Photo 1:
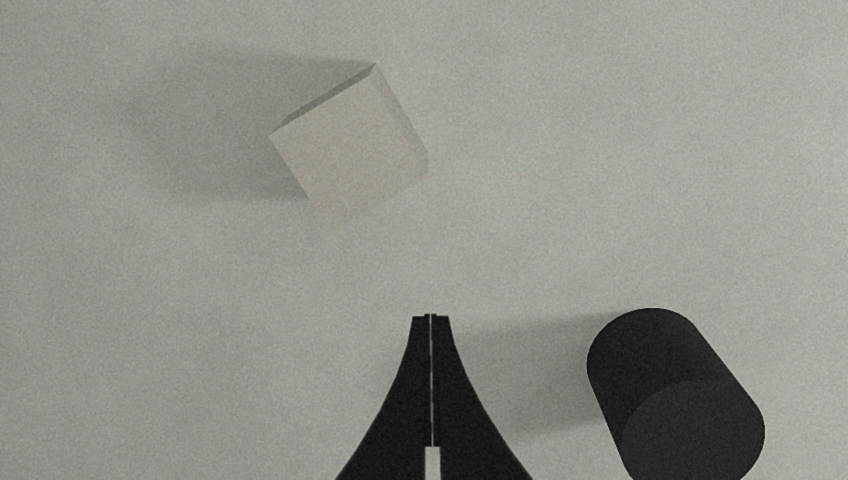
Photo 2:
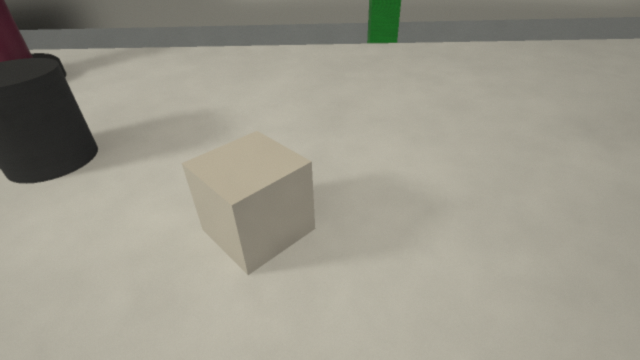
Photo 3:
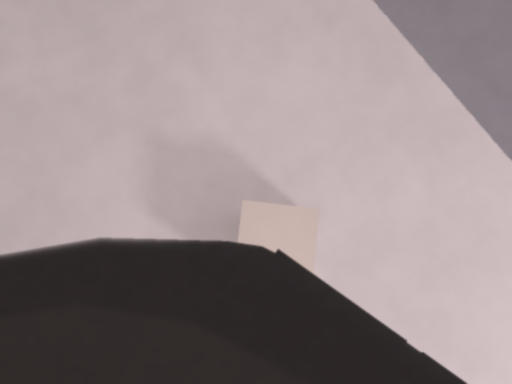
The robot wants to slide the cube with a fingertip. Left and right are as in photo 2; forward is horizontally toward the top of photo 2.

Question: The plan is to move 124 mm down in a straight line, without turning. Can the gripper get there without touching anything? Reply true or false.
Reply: true
